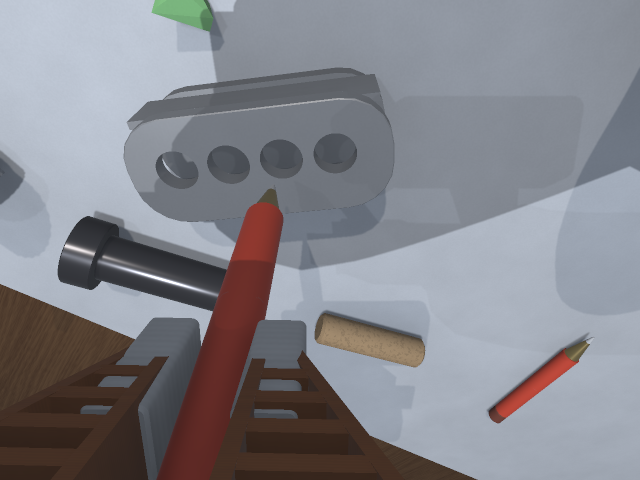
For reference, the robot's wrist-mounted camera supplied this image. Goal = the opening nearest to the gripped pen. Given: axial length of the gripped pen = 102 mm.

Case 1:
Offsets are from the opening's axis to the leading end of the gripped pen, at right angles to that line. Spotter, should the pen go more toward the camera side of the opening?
Yes

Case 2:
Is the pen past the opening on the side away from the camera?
Yes

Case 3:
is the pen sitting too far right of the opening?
no

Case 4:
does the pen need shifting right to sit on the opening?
yes

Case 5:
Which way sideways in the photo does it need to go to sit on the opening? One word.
right

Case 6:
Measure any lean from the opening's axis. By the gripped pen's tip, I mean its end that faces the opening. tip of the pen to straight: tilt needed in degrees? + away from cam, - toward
-2°

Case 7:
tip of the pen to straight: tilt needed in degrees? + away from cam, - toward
-2°
